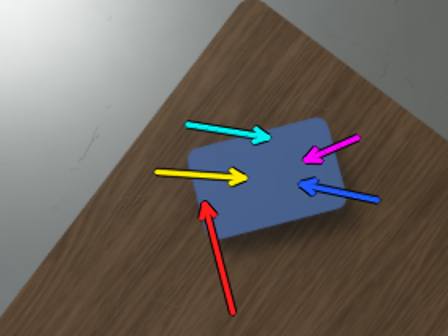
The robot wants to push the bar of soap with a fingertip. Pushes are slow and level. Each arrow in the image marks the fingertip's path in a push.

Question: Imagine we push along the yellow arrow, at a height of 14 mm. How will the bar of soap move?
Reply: It slides along with almost no turn.
